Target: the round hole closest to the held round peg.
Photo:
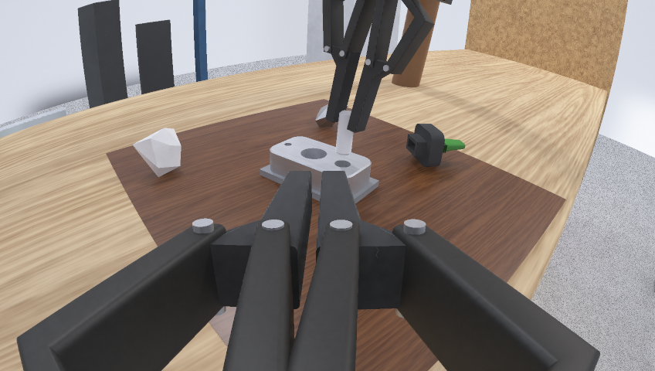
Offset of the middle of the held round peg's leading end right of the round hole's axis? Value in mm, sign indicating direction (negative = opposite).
0
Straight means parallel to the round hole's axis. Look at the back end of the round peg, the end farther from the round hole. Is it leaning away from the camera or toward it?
Away
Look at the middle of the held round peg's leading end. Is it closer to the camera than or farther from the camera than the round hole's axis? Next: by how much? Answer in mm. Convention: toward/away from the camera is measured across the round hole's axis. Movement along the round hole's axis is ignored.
farther, 2 mm
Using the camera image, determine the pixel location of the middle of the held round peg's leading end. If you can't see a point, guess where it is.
(343, 153)
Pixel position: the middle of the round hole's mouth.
(342, 163)
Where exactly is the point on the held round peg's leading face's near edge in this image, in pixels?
(343, 155)
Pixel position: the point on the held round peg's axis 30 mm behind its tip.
(346, 118)
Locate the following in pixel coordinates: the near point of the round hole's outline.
(342, 167)
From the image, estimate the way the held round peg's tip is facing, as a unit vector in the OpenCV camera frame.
[-0.09, 0.92, 0.37]
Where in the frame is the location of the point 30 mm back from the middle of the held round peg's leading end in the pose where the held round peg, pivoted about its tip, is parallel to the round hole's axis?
(345, 119)
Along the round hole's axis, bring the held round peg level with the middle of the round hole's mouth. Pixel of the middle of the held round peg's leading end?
(342, 162)
